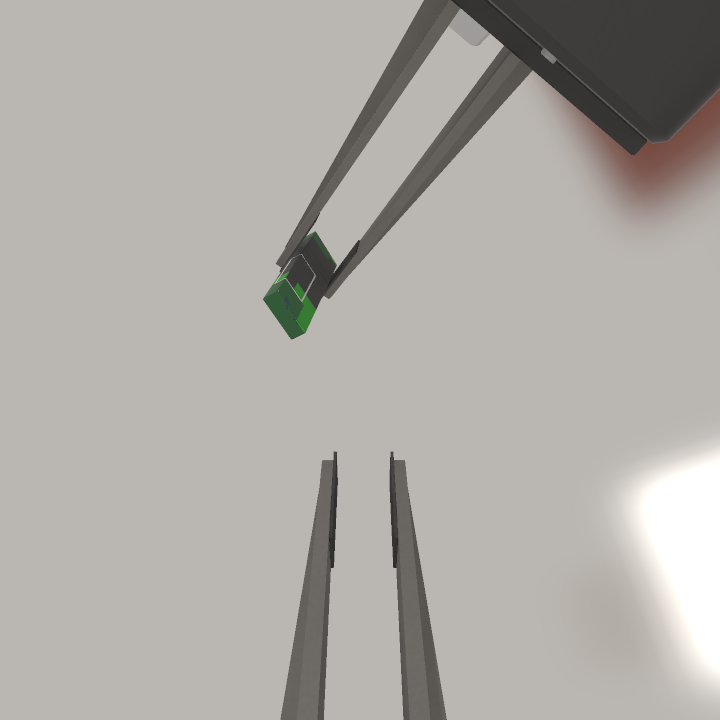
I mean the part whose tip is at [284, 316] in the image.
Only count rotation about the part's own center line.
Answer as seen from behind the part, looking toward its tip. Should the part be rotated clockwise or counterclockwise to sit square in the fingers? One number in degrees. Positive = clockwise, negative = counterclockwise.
24
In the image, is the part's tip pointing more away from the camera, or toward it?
Toward
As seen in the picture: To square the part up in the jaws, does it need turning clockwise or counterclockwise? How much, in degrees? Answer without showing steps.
Counterclockwise, 24°
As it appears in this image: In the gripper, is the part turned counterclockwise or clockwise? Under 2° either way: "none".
Clockwise
